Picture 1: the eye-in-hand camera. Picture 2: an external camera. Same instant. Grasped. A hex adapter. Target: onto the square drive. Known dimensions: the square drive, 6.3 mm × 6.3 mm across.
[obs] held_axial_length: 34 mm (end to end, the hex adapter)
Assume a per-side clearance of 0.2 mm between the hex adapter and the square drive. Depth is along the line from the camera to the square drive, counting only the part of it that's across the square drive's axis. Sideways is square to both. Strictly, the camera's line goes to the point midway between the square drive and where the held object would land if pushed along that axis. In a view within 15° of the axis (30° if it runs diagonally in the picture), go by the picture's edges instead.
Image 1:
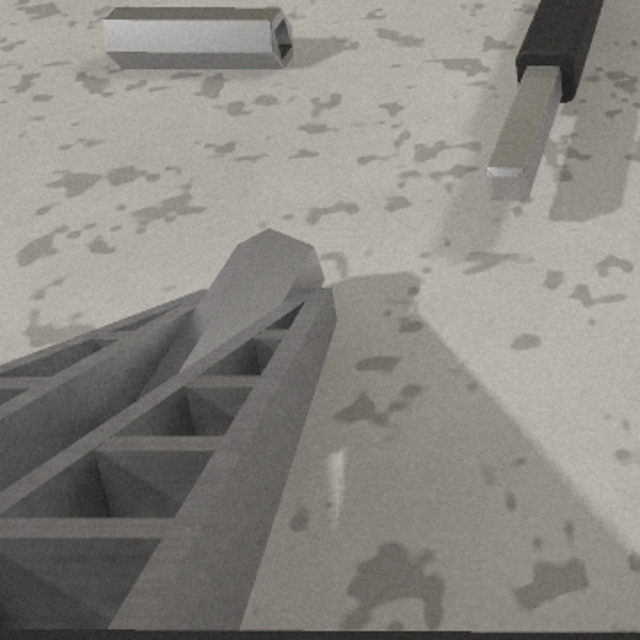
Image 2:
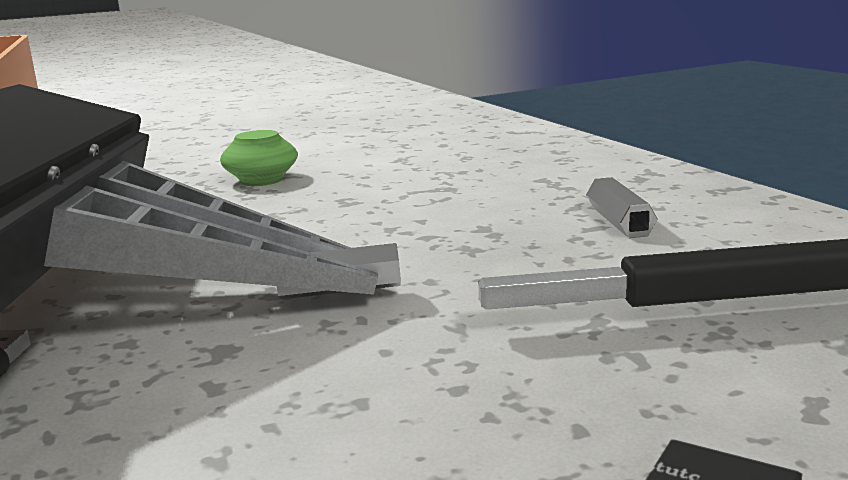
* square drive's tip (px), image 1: (506, 187)
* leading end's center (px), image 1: (282, 260)
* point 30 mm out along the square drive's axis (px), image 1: (462, 310)
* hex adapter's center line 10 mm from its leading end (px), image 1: (255, 307)
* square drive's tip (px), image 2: (479, 293)
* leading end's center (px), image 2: (399, 264)
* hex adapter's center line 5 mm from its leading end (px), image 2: (381, 266)
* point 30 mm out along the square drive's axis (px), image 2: (359, 303)
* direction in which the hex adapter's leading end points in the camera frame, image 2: [0.99, -0.11, 0.05]
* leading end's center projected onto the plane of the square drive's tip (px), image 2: (464, 259)
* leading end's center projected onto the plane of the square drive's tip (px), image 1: (326, 190)
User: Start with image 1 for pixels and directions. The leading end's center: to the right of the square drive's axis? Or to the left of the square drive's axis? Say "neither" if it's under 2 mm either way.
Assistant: left
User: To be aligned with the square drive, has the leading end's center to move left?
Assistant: no
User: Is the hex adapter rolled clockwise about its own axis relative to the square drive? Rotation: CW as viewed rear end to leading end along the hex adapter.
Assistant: no
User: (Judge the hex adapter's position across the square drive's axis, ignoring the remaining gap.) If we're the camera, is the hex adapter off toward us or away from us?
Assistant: away from us
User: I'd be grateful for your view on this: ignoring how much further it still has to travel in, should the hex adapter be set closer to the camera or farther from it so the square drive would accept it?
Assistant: closer
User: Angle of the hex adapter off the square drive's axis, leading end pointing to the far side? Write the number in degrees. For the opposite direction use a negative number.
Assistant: -2
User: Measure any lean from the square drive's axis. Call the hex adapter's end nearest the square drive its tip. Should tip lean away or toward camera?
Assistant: away
